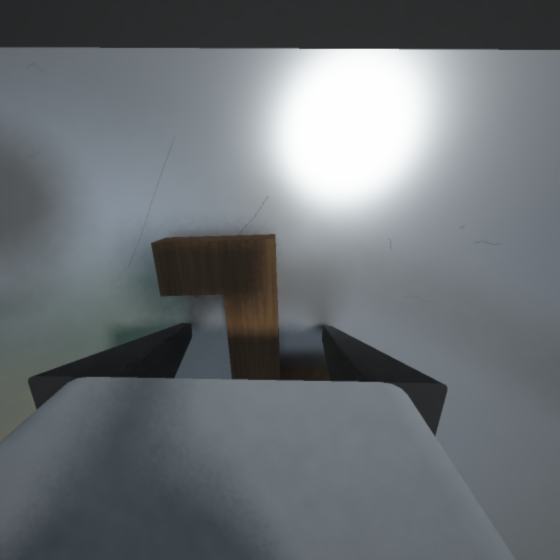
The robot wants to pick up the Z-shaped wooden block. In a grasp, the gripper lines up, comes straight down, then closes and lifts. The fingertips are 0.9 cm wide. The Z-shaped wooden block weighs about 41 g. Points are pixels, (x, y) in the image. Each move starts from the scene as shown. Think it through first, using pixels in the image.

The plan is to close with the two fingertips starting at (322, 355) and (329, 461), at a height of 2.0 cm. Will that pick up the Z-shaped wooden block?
Way in: clear.
Between the pads: nothing. They close 0.3 cm short of it.
Answer: No

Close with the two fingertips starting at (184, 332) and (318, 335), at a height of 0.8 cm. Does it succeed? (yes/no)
Way in: clear.
The fingers overlap it by 0.9 cm from their tips.
Width at the pads: 2.5 cm
Once gripped, the pads press on it head-on.
Weight: about 41 g
Center of mass: (254, 335), 0.1 cm horizontally from the middle of where it's gripped
The pads can hold that.
Answer: yes
